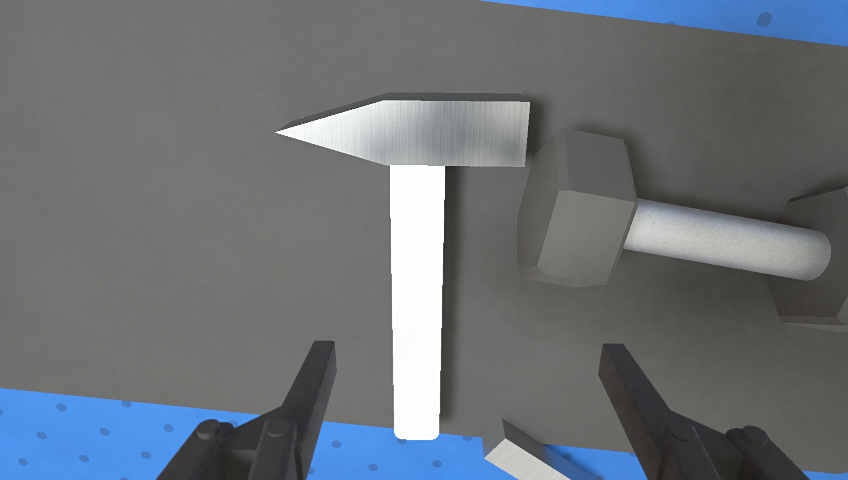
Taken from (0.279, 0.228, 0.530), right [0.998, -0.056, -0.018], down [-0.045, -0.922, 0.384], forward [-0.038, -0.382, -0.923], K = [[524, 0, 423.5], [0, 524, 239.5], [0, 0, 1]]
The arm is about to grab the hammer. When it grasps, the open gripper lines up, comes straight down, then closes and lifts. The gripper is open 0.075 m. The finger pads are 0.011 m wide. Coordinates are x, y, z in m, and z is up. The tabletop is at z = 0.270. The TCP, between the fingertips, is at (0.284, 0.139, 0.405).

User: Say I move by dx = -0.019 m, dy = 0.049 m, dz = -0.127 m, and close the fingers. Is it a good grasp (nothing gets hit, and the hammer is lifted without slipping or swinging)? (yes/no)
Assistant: no
